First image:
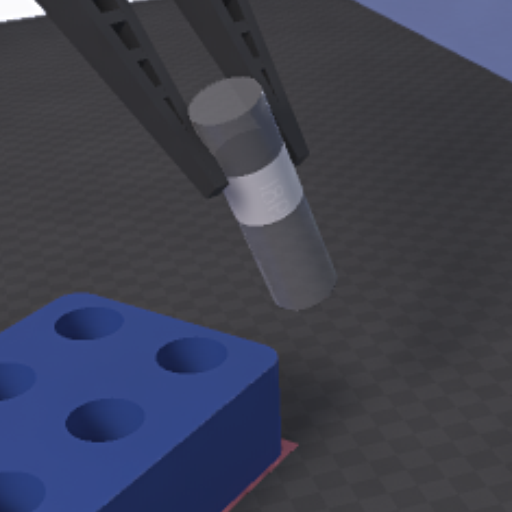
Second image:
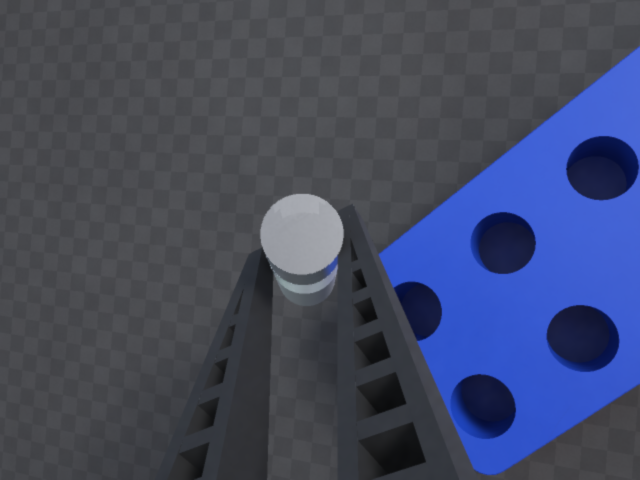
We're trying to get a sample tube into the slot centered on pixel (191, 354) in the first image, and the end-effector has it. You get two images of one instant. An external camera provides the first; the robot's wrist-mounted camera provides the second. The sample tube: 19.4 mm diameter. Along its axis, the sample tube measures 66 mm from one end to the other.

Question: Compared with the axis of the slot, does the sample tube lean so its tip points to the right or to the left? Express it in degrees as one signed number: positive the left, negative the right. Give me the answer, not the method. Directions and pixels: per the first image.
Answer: -17
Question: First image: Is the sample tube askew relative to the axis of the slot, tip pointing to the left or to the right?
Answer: Right
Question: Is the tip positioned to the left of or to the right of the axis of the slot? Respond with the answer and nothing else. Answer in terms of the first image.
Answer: Right
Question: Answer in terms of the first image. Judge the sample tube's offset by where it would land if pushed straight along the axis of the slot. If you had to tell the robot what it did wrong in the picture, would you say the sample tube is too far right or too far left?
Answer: I'd say it's too far right.
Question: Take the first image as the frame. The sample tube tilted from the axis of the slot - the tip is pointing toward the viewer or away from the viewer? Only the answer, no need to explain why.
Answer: Away
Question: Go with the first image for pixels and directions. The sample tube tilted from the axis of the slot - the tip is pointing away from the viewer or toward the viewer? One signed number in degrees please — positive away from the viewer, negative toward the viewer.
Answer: 14
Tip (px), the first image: (305, 287)
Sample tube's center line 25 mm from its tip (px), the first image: (277, 223)
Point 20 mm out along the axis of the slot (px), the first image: (187, 294)
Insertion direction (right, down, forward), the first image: [0.01, 0.87, 0.50]
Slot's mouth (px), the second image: (411, 311)
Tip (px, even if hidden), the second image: (306, 278)
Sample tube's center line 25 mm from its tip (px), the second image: (305, 265)
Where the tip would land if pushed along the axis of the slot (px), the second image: (327, 279)
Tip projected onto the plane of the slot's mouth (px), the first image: (306, 350)
